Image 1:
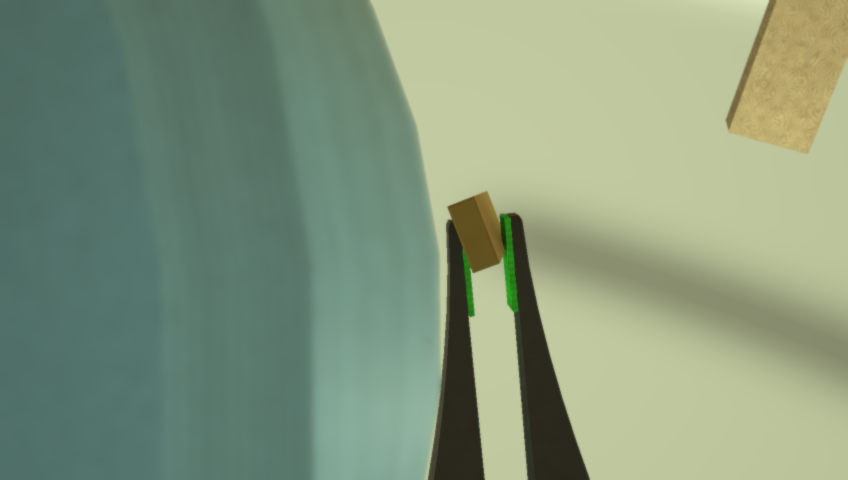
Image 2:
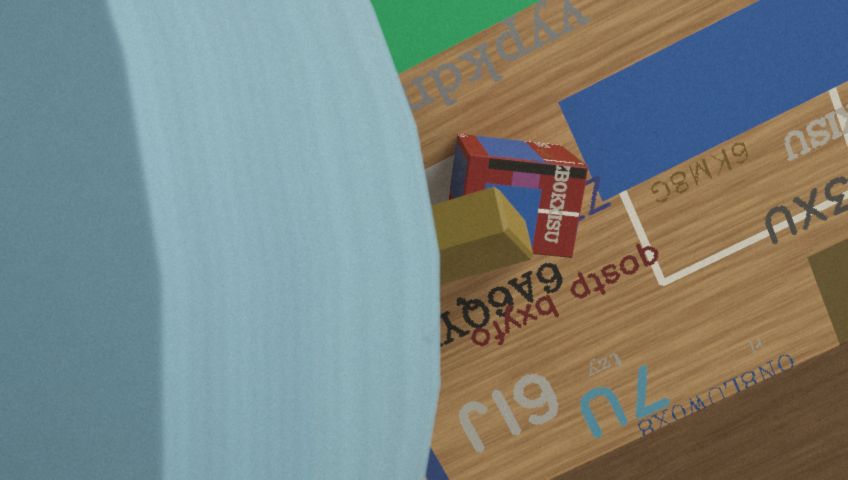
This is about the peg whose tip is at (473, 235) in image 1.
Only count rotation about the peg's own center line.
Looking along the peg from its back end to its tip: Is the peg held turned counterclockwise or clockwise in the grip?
Clockwise
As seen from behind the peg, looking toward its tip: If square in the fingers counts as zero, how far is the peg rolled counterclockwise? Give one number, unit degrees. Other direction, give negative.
-15
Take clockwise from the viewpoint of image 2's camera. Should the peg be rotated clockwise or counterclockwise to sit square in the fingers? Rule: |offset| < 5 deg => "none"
Counterclockwise
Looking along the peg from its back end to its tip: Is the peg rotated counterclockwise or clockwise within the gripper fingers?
Clockwise
